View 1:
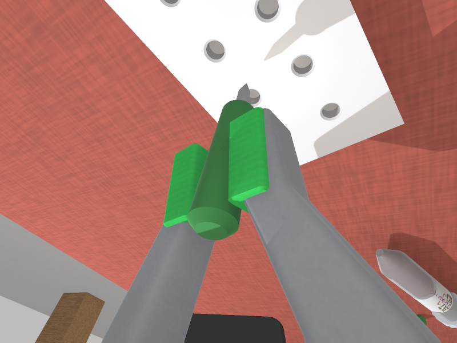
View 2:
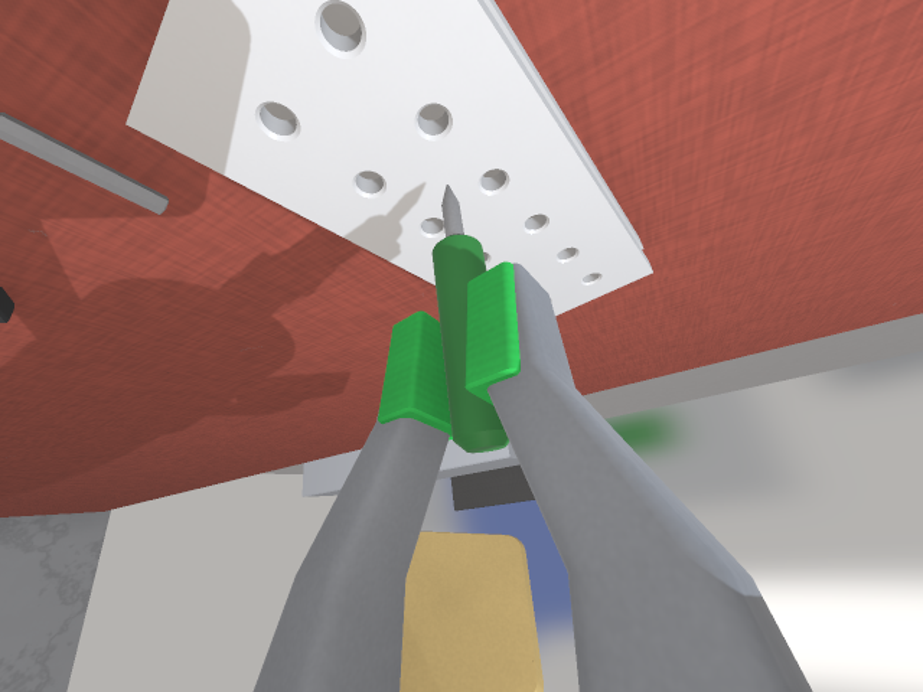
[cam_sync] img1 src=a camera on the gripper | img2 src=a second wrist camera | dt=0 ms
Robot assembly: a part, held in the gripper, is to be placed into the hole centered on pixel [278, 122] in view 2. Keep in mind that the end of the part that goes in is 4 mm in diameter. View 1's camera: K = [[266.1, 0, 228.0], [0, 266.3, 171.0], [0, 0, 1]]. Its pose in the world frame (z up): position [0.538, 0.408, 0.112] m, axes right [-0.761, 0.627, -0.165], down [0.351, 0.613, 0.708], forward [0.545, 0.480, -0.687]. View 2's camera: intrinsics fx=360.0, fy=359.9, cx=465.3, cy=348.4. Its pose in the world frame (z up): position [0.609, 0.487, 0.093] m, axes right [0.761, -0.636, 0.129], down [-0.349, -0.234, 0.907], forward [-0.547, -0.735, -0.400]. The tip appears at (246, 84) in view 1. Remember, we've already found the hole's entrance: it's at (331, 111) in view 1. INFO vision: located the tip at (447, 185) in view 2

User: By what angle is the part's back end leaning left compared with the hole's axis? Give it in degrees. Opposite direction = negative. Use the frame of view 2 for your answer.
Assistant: 0
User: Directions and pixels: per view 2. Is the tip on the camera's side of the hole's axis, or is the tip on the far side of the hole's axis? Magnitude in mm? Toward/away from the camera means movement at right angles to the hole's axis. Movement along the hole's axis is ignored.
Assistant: 5.1 mm to the far side
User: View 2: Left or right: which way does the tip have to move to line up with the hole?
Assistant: Left
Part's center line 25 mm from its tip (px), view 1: (236, 126)
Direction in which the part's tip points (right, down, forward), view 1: [0.16, -0.71, 0.69]
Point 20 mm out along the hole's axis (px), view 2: (269, 195)
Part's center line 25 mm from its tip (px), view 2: (460, 275)
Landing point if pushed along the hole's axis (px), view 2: (444, 161)
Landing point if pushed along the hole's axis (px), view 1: (248, 74)
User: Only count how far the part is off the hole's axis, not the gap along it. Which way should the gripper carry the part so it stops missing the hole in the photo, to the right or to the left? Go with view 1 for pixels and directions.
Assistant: It should carry it to the right.
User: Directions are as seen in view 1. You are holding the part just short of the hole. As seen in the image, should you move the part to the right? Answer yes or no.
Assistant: Yes
